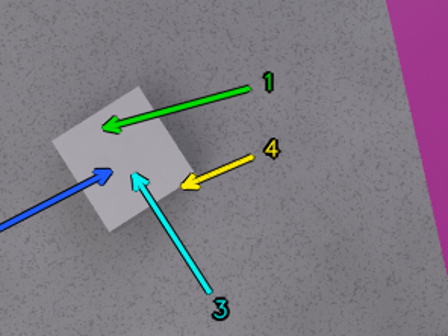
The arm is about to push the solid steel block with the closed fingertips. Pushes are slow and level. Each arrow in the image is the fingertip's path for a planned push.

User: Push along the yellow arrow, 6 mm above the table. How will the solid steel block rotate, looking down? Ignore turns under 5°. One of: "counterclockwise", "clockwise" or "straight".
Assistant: clockwise
